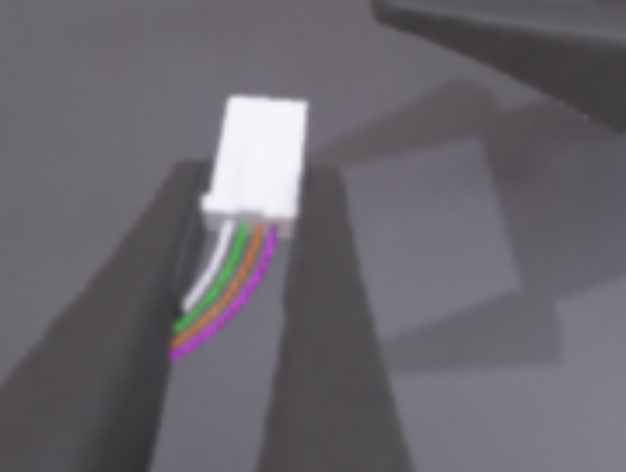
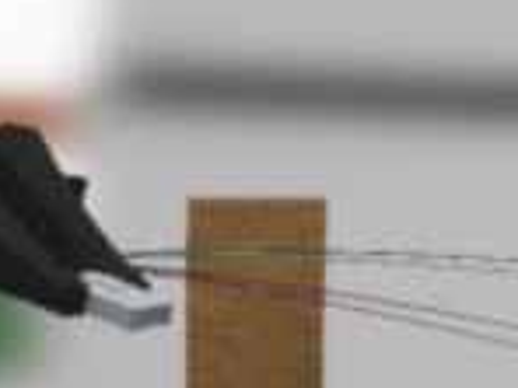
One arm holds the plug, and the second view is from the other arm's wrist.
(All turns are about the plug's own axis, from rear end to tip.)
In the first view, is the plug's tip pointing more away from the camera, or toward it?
Away

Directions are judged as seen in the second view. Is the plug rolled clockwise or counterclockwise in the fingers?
Counterclockwise

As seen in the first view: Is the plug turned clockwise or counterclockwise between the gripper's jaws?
Clockwise
